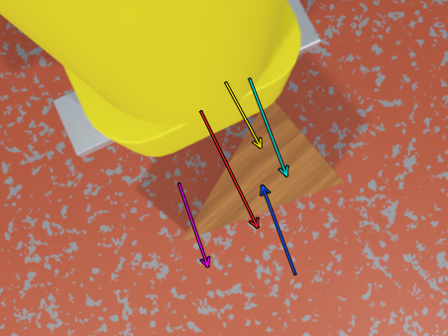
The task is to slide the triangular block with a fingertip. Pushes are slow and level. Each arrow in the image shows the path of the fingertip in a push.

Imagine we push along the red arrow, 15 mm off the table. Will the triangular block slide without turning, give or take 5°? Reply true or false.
false
